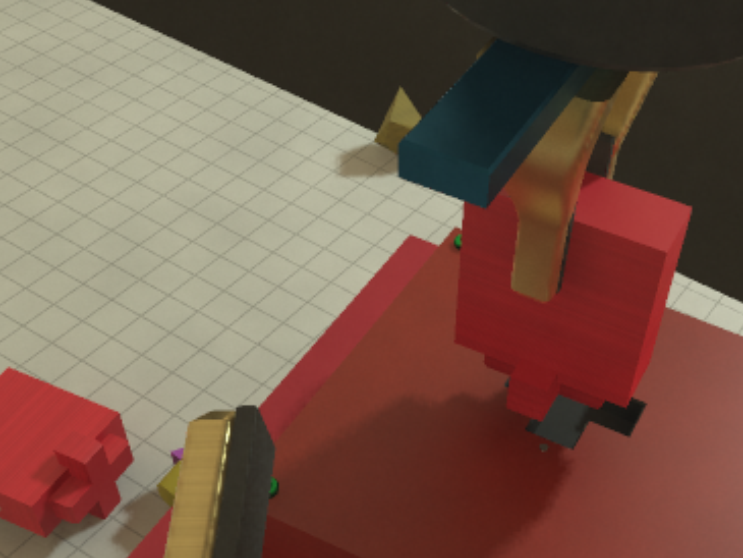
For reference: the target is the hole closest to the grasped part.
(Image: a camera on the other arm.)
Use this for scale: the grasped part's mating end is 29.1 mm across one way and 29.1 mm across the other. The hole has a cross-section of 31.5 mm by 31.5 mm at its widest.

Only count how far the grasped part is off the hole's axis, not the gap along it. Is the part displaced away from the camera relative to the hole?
No
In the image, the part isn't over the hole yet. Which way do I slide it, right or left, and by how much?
Right, 7.1 mm
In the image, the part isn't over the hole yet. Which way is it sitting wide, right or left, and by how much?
Left, 7.1 mm
